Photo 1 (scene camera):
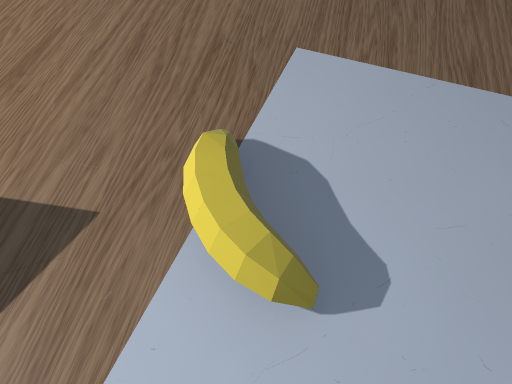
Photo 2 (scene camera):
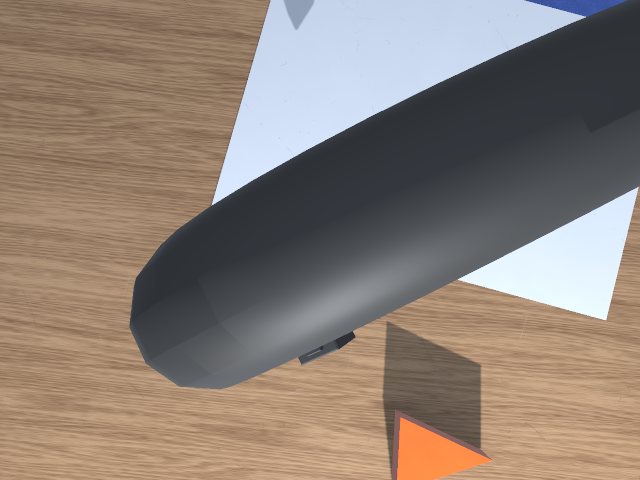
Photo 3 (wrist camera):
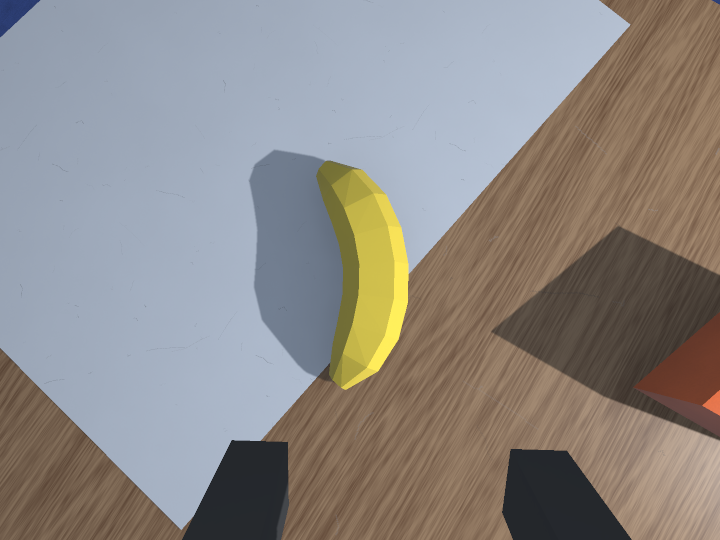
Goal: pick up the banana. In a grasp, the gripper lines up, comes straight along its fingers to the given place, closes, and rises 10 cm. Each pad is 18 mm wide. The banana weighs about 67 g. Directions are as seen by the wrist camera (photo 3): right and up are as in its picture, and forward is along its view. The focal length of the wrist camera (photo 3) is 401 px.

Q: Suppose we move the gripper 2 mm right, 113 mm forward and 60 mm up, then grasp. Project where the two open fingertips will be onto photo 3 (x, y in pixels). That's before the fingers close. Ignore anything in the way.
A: (330, 250) and (430, 253)

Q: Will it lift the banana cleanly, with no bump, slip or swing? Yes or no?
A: Yes
